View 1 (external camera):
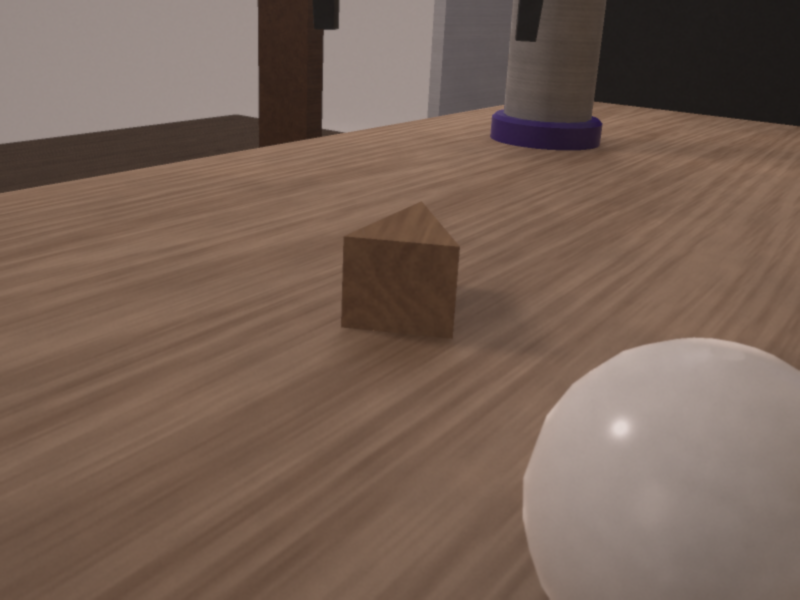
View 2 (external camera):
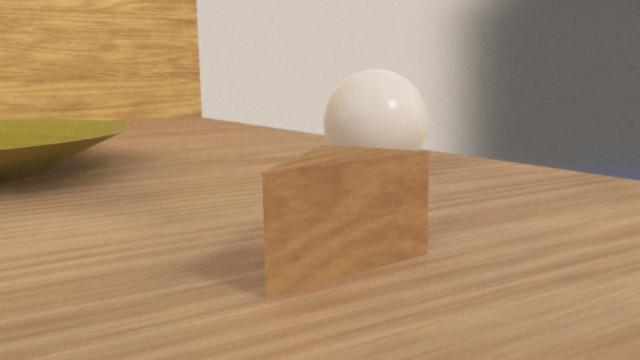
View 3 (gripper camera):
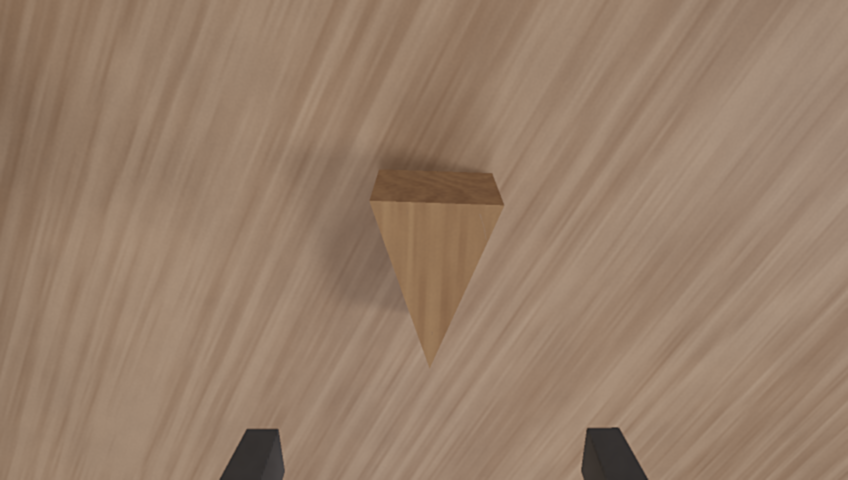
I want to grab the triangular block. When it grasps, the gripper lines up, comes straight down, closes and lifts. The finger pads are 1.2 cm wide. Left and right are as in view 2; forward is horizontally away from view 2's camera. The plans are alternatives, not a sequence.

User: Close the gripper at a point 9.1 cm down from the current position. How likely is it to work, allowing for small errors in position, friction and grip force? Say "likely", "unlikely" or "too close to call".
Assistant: likely

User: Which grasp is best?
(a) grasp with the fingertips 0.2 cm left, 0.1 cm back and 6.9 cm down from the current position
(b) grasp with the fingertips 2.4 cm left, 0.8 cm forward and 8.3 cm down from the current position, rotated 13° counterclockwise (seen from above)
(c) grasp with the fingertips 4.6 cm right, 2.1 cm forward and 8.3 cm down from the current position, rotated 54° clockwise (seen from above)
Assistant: (a)

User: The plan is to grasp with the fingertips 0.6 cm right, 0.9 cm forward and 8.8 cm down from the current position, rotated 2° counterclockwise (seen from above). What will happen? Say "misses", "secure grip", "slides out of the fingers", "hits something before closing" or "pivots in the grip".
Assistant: secure grip

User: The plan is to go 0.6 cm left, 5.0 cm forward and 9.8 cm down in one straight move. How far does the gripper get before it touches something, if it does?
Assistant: About 7.3 cm

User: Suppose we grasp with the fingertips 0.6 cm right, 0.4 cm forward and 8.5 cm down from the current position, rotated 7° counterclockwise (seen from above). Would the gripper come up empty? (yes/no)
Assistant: no

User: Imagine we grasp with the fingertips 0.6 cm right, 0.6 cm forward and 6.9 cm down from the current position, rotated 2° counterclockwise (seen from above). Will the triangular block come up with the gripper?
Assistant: Yes

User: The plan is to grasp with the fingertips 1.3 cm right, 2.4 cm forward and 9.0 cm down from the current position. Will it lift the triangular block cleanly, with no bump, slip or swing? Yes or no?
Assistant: Yes

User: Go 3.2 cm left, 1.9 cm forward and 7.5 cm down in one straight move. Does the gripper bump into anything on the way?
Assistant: Yes.

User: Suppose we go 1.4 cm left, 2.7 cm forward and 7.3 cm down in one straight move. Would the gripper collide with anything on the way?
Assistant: Yes
